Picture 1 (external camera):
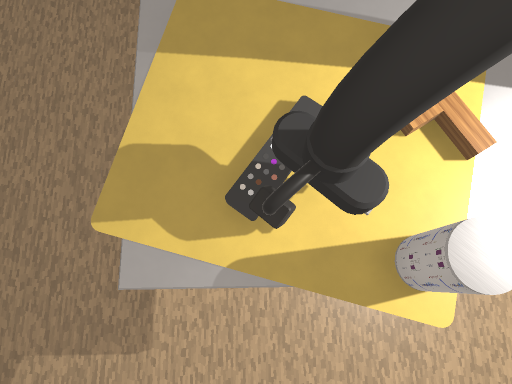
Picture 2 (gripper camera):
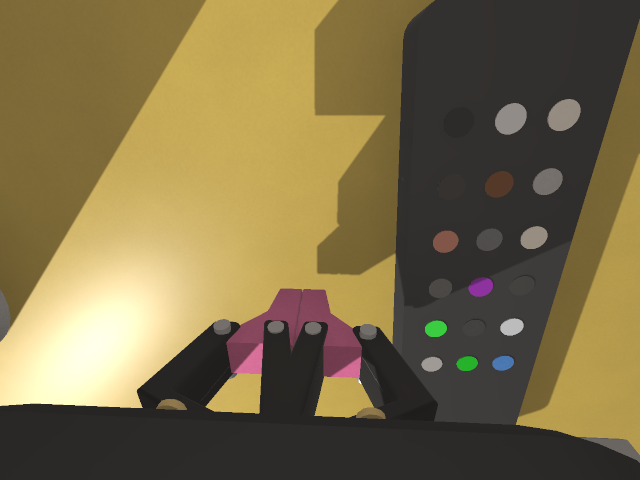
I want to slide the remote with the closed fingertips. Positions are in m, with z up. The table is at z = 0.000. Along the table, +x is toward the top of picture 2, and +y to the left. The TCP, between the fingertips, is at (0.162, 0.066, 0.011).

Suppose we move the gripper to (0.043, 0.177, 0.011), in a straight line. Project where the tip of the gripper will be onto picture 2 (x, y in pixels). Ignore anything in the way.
(98, 477)

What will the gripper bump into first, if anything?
Nothing
